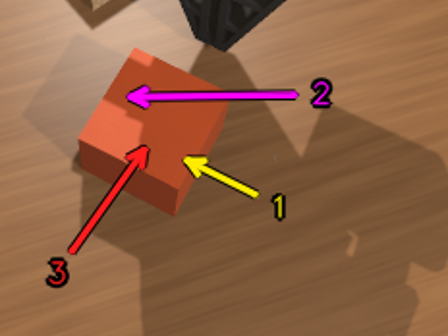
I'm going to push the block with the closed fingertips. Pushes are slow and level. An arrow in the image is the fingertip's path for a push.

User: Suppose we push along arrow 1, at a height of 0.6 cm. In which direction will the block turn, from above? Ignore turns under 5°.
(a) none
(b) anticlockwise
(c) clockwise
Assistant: a
